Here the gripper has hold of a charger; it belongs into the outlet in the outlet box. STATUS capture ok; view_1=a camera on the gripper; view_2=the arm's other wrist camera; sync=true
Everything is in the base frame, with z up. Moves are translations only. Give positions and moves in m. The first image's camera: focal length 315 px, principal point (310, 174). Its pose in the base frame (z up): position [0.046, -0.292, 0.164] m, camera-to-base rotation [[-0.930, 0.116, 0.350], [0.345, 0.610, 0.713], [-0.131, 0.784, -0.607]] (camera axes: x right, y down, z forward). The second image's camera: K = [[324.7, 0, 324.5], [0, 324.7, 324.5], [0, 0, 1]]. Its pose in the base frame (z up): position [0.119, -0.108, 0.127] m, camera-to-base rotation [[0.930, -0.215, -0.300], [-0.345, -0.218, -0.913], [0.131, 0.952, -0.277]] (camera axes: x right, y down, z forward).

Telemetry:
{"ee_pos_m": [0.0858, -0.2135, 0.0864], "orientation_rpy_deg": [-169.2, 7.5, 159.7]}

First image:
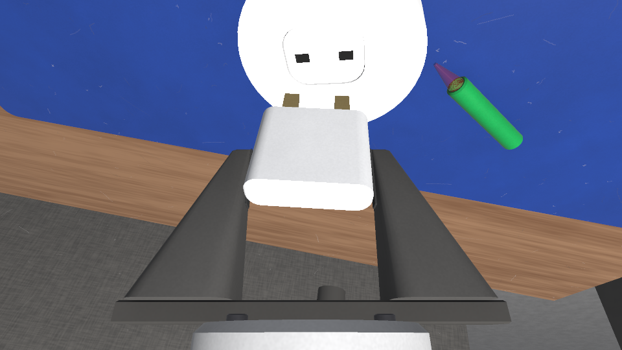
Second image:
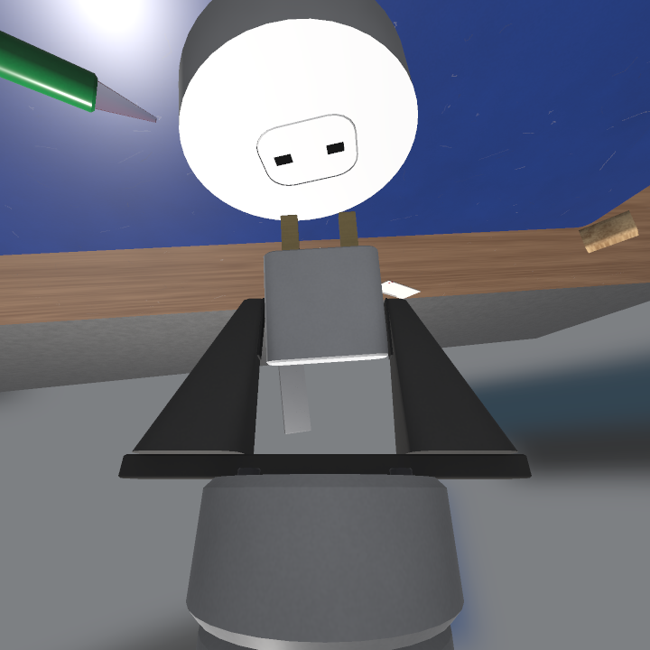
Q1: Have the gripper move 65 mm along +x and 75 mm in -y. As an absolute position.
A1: [0.1508, -0.2885, 0.0864]
